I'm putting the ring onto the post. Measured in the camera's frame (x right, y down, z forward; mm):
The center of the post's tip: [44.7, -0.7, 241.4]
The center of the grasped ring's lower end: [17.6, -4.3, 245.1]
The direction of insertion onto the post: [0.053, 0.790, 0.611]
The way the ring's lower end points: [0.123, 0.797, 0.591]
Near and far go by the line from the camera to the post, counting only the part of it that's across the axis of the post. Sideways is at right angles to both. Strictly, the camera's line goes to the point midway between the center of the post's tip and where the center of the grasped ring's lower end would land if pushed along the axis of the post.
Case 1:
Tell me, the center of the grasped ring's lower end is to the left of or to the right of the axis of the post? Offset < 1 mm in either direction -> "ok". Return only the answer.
Left
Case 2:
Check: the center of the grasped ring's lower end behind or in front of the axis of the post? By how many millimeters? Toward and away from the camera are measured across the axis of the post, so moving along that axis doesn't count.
2 mm behind
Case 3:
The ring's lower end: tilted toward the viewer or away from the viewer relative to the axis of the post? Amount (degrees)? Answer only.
1 deg toward
